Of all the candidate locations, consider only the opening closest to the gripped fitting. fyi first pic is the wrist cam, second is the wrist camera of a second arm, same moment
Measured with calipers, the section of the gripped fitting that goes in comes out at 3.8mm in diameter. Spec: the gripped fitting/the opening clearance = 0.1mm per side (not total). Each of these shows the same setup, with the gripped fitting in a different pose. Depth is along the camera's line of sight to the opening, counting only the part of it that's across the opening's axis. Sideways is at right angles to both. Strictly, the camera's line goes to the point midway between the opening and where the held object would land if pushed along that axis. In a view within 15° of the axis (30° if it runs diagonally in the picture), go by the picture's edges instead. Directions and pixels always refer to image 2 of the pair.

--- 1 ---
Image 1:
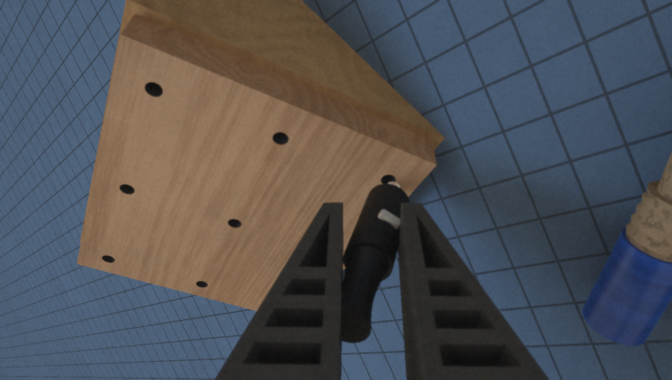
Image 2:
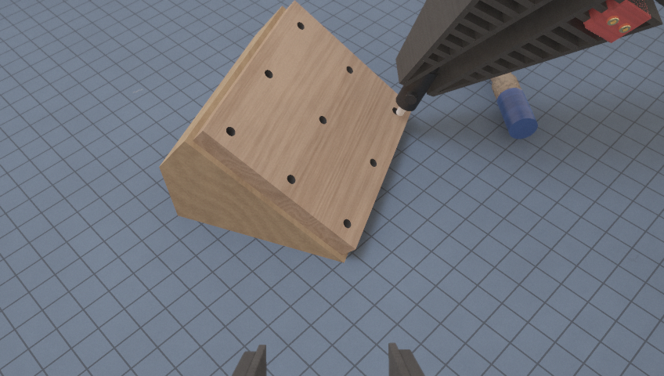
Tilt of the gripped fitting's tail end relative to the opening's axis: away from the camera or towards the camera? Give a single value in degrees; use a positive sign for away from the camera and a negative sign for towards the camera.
-2

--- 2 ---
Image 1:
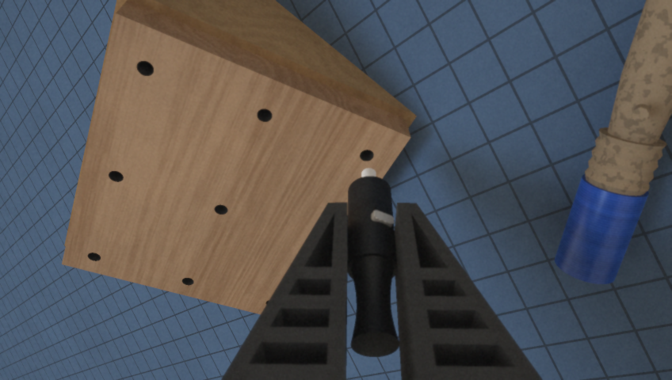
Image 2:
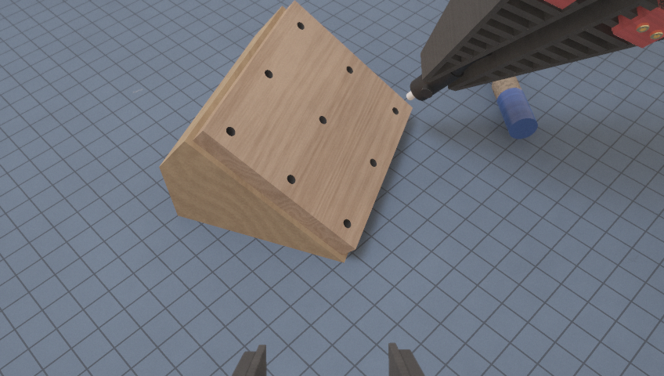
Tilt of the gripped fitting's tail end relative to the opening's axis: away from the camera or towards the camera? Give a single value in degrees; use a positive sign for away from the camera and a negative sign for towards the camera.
-5
